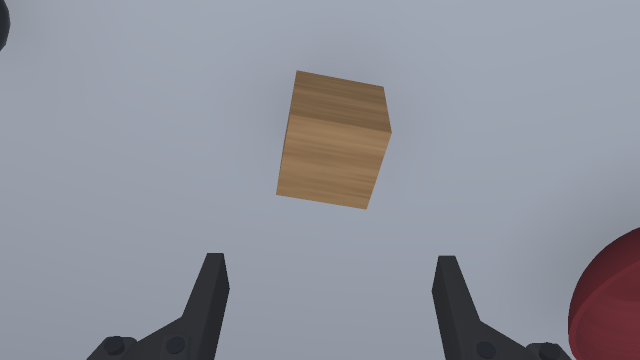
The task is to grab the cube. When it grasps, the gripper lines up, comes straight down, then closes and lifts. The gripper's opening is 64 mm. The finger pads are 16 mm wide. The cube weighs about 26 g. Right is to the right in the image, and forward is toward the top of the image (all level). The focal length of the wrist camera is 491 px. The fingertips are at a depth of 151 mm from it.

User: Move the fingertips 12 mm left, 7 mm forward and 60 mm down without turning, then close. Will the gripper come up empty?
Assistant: No

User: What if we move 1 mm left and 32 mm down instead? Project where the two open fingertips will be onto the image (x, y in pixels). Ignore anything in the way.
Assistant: (238, 205) and (416, 206)

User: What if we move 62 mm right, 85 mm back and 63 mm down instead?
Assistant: (387, 295) and (513, 296)
